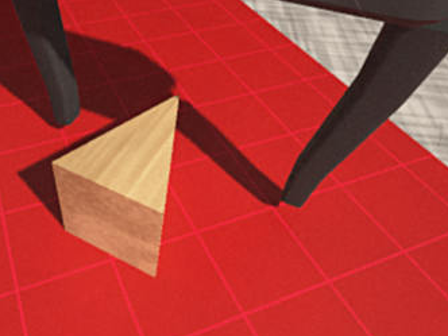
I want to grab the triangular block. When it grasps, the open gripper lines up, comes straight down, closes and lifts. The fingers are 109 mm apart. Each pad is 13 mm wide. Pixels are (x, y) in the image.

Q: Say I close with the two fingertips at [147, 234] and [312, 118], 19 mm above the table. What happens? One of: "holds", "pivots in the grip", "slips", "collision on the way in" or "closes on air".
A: collision on the way in
